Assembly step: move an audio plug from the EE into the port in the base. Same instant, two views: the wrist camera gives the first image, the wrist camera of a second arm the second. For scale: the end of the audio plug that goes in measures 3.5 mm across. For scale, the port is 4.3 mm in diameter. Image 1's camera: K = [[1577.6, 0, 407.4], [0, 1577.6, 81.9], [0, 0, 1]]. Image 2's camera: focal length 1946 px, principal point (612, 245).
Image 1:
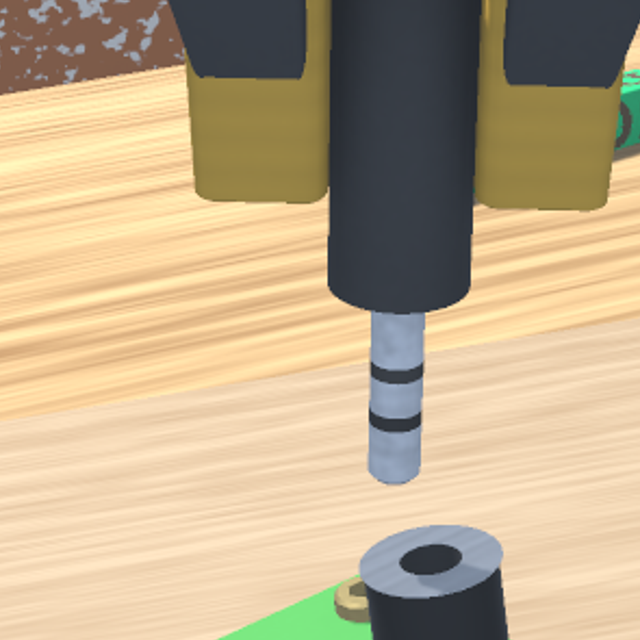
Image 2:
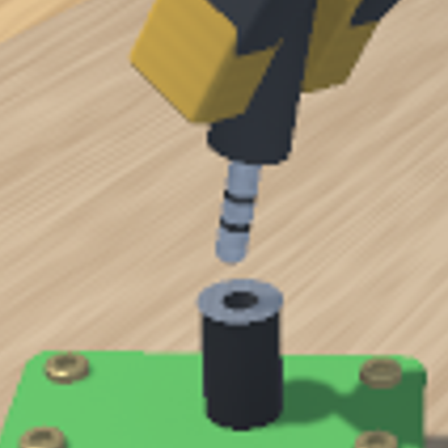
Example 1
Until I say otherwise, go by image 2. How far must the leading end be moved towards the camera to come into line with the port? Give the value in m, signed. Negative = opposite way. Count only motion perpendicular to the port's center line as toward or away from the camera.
-0.001
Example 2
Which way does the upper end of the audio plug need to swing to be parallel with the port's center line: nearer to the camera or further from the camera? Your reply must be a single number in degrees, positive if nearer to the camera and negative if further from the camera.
2.0
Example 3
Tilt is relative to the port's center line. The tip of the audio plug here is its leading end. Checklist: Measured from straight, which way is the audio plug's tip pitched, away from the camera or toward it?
The tip is pitched 2.0° toward the camera.
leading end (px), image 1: (393, 475)
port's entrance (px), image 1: (430, 559)
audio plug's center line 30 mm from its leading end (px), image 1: (405, 43)
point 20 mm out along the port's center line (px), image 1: (394, 278)
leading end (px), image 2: (229, 258)
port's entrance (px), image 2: (240, 300)
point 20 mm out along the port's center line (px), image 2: (234, 145)
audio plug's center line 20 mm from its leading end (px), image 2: (256, 97)
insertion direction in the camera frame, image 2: [-0.06, 0.87, 0.49]
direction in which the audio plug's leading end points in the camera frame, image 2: [-0.23, 0.88, 0.41]
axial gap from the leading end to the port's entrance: 0.006 m
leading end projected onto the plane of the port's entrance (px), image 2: (231, 307)
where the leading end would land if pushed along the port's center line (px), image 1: (405, 564)
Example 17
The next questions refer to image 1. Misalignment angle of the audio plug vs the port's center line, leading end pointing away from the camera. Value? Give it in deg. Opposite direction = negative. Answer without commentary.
6.7
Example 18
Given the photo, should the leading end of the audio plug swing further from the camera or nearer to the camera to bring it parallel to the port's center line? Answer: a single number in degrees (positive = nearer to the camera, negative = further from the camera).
6.7
